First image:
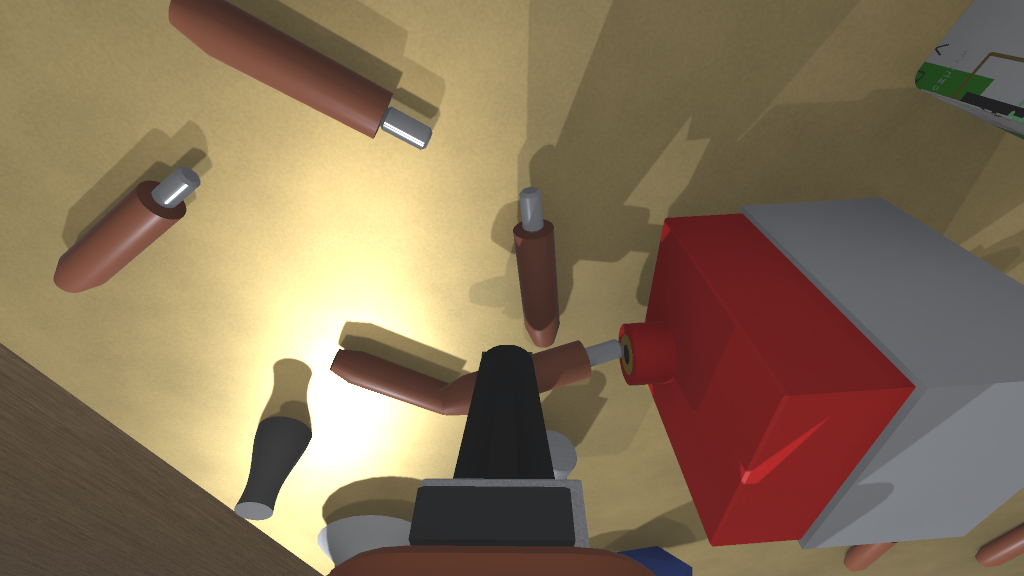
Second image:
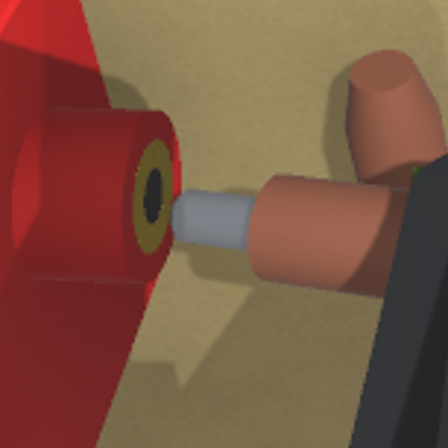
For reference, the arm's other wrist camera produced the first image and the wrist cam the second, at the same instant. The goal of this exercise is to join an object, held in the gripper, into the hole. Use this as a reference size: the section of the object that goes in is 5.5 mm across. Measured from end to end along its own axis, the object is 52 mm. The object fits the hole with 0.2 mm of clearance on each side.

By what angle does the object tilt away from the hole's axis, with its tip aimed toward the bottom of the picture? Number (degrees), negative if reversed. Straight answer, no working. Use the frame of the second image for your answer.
-5
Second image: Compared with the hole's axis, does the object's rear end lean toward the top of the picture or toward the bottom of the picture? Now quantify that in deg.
down, 5°
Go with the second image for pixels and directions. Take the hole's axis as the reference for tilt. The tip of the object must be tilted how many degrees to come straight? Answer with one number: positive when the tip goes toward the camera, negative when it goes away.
+13°
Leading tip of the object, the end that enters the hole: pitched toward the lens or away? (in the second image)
Away
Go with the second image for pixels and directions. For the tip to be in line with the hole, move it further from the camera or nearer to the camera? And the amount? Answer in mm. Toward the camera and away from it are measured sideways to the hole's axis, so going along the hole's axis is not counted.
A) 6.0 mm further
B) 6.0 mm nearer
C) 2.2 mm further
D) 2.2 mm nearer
D
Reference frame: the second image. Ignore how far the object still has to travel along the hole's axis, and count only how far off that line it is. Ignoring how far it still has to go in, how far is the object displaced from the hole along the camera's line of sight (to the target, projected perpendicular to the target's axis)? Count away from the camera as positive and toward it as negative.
+2.2 mm
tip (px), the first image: (619, 347)
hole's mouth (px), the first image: (626, 354)
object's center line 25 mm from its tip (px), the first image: (536, 373)
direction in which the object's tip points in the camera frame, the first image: [0.95, -0.27, 0.14]
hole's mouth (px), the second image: (153, 195)
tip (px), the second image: (179, 214)
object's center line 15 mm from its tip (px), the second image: (309, 231)
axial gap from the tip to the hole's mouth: 2.2 mm
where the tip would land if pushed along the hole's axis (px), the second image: (159, 213)
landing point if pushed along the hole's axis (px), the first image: (627, 346)
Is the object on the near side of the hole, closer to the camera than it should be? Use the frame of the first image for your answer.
Yes
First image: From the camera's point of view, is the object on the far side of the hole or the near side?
The near side
